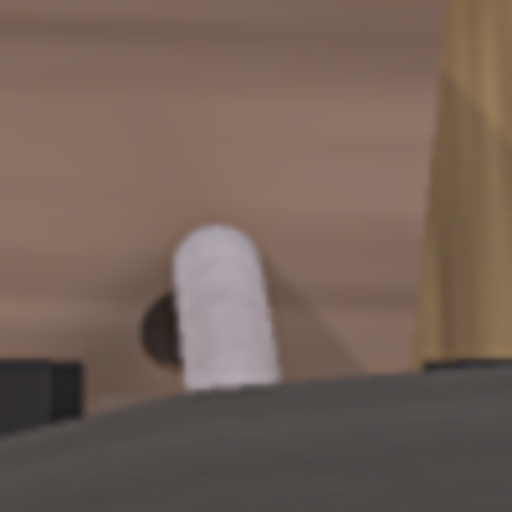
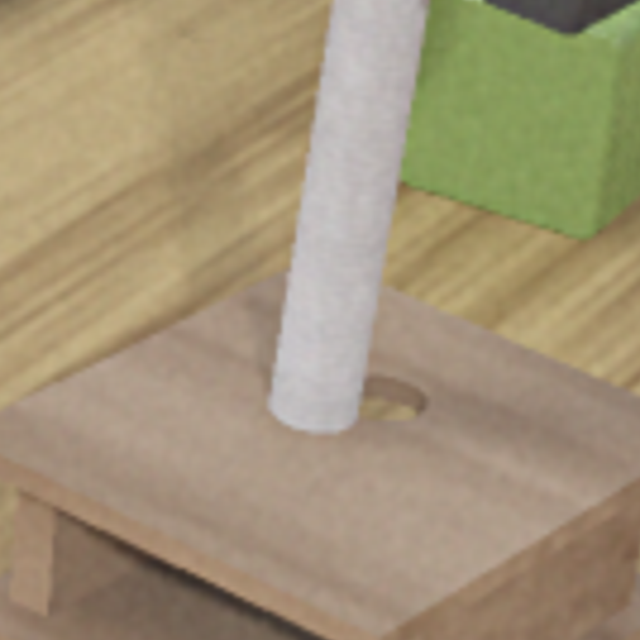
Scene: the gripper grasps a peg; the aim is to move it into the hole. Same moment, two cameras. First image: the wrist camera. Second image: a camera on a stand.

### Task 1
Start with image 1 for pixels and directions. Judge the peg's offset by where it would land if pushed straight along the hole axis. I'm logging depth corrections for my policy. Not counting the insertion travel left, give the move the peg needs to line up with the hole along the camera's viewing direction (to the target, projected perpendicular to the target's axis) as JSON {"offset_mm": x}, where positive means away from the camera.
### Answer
{"offset_mm": 3.9}
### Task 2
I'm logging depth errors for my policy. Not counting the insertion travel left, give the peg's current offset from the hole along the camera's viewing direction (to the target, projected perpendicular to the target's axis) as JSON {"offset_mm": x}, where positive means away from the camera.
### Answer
{"offset_mm": -3.9}
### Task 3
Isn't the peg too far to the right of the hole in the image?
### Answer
Yes
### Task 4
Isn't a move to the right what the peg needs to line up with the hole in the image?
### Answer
No
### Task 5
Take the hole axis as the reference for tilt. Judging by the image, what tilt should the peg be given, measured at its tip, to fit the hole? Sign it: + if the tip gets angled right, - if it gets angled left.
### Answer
-2.9°
